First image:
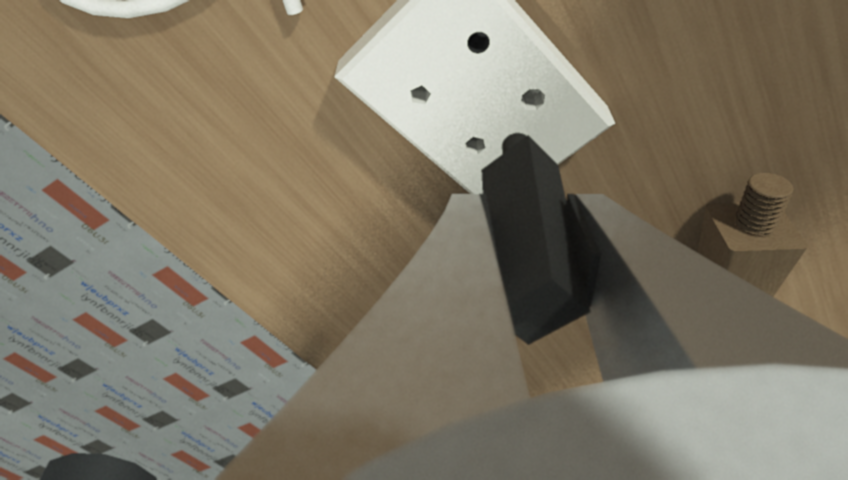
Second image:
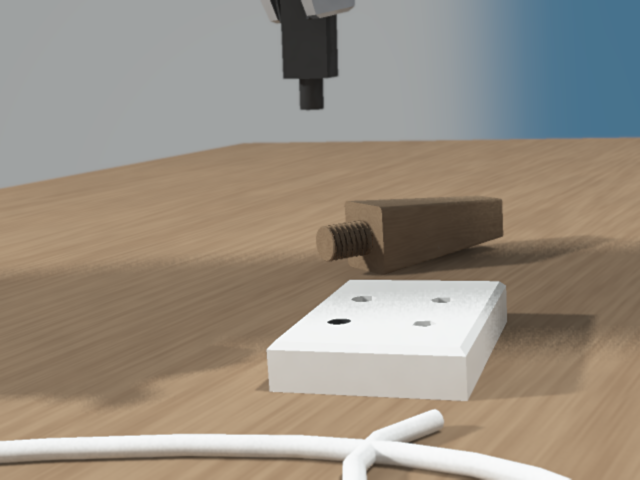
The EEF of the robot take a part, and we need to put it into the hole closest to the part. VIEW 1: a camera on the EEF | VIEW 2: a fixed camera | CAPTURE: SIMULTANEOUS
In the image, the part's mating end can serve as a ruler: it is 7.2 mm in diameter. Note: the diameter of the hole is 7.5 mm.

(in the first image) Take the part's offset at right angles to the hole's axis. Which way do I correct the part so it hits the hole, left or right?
left

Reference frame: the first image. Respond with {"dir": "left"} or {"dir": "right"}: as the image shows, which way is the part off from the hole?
{"dir": "right"}

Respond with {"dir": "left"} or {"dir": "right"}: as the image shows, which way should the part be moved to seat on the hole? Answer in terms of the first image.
{"dir": "left"}

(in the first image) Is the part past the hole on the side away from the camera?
No

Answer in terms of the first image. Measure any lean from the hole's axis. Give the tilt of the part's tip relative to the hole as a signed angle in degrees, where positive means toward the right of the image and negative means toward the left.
+2°

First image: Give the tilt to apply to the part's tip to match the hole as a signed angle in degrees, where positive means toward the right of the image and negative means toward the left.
-2°

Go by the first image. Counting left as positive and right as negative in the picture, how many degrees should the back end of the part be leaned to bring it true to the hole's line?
-2°
